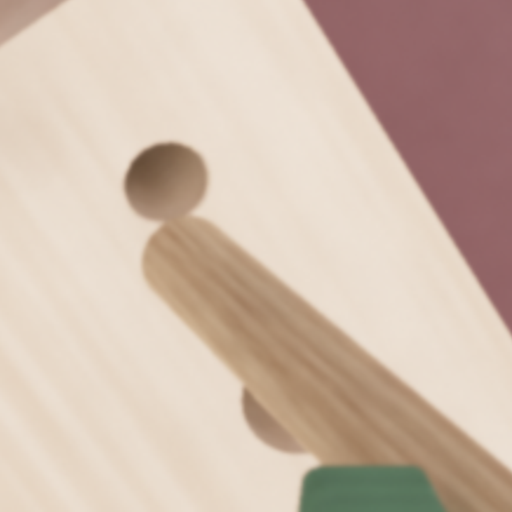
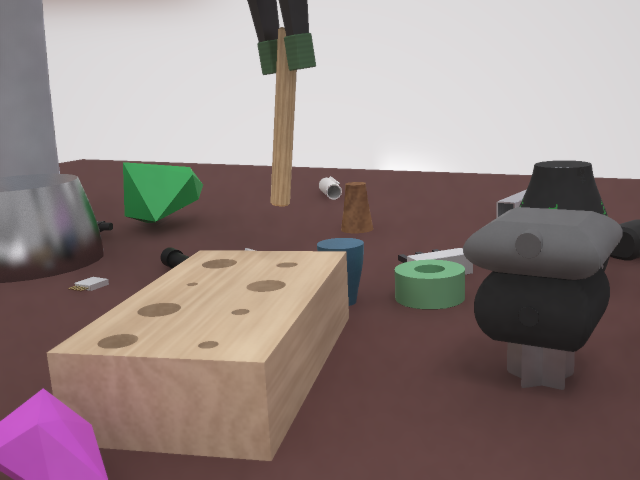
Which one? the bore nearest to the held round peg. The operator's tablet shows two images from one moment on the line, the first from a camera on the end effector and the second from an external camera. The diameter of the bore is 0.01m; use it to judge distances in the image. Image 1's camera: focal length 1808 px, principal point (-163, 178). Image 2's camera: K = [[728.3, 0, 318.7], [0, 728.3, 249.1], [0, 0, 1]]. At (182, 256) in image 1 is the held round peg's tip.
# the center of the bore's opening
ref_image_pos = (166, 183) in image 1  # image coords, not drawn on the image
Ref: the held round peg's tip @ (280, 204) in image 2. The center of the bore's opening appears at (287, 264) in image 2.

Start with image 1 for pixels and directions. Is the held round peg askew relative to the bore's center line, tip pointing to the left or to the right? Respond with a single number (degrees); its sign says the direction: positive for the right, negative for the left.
-4

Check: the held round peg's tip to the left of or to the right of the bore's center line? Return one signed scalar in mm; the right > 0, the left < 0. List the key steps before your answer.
Tip at (182, 256), bore at (166, 183)
Gap along the axis ≈ 27.8 mm
Pushed straight in, it lands at (121, 164)
Its miss has a component of 46.2 px to the left
Scale that way ≈ 8.55 px/mm
Offset = 46.2 / 8.55 = 5.4 mm
So: -5.4

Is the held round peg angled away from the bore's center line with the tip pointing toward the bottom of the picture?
Yes

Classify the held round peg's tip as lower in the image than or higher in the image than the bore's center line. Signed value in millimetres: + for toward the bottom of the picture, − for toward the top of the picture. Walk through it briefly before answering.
Tip at (182, 256), bore at (166, 183)
Gap along the axis ≈ 27.8 mm
Pushed straight in, it lands at (121, 164)
Its miss has a component of 20.2 px toward the top of the picture
Scale that way ≈ 8.17 px/mm
Offset = 20.2 / 8.17 = 2.5 mm
So: -2.5
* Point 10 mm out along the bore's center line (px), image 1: (188, 214)
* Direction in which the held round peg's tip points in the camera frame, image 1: [-0.15, -0.26, 0.95]
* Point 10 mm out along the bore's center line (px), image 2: (285, 244)
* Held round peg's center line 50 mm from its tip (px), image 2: (285, 96)
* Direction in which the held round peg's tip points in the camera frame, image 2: [-0.06, 0.97, 0.25]
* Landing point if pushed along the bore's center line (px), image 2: (283, 261)

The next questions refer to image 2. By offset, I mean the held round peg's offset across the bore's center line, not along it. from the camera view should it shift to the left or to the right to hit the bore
to the right

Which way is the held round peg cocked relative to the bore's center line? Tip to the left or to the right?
Left

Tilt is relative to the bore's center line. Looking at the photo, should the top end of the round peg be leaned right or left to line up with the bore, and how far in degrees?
Left, 6°
